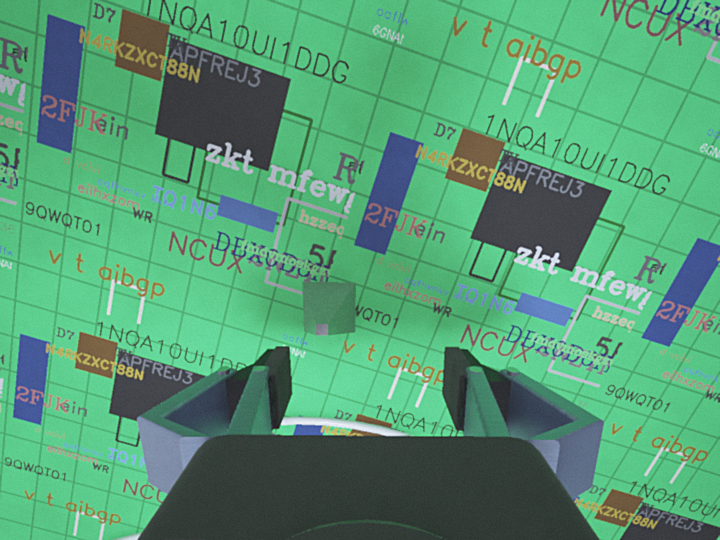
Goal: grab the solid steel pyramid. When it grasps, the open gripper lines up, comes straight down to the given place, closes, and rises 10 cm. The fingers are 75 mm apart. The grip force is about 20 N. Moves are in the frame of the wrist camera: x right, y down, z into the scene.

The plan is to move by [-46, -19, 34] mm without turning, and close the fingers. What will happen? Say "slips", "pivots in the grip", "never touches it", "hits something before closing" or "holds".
holds

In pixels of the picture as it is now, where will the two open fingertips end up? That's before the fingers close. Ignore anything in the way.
[226, 321] and [350, 321]

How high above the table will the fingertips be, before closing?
21 mm
